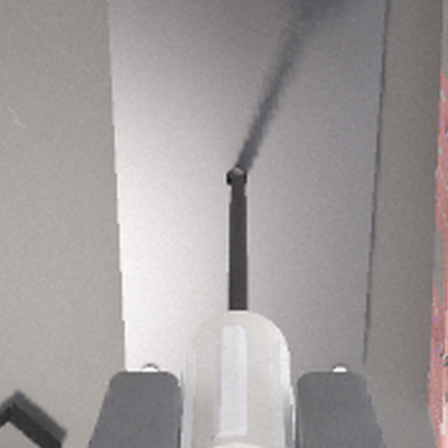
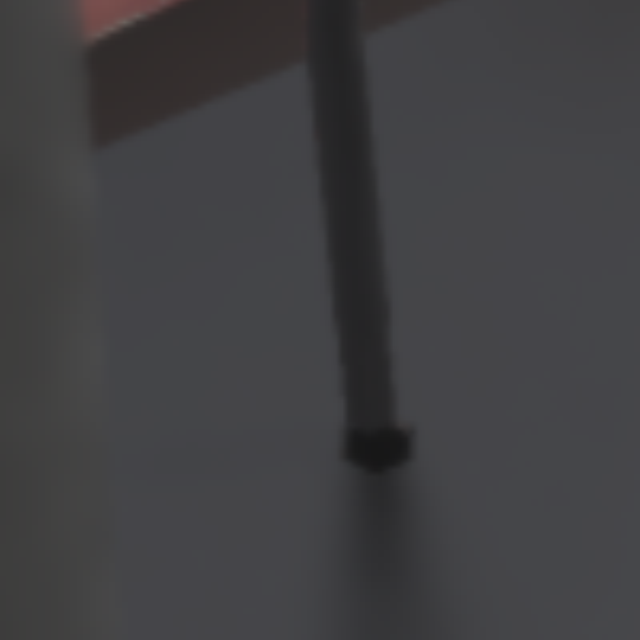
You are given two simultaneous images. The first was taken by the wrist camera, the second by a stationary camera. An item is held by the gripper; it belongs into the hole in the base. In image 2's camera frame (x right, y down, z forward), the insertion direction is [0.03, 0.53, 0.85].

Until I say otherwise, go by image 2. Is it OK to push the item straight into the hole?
Yes. It's lined up and straight, so push it straight in.
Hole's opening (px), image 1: (236, 178)
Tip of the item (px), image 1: (238, 182)
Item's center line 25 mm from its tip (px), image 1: (238, 225)
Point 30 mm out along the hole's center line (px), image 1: (236, 231)
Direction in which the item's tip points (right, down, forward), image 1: [-0.02, -0.53, 0.85]
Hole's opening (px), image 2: (377, 442)
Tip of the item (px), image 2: (372, 413)
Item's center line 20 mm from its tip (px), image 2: (352, 219)
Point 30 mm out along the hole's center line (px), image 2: (350, 147)
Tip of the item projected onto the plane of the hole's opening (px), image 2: (374, 439)
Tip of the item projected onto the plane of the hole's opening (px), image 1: (238, 178)
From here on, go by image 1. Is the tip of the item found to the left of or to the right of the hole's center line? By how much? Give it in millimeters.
0.3 mm right
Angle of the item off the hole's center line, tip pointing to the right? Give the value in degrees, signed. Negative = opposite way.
0
